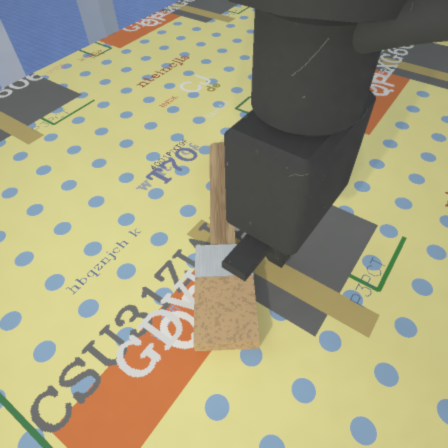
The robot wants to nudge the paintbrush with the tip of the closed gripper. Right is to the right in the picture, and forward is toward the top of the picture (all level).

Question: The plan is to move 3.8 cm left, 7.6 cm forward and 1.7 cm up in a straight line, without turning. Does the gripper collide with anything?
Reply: No.
